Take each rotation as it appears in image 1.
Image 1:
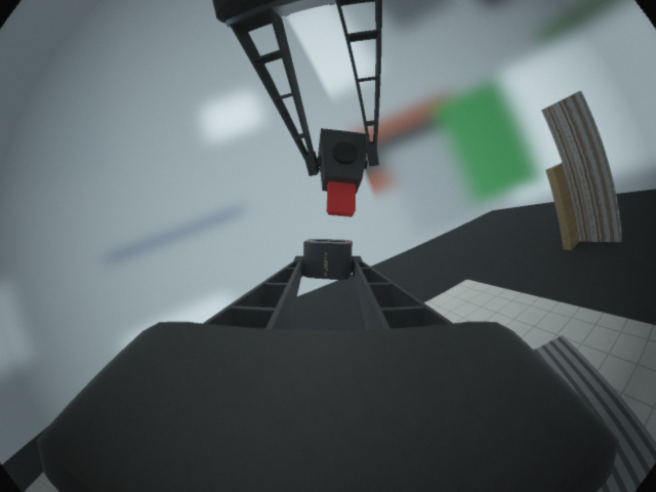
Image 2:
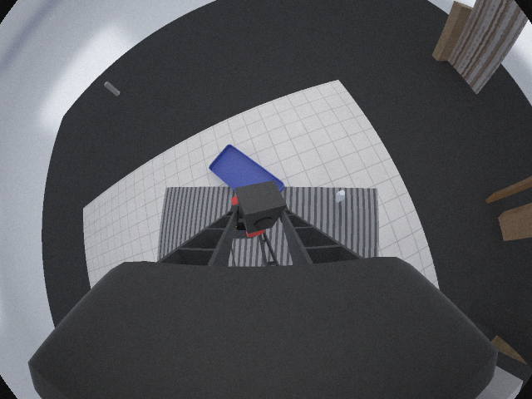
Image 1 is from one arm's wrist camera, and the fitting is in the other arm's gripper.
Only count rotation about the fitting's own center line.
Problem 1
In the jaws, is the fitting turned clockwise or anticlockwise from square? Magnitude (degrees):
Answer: Clockwise, 19°
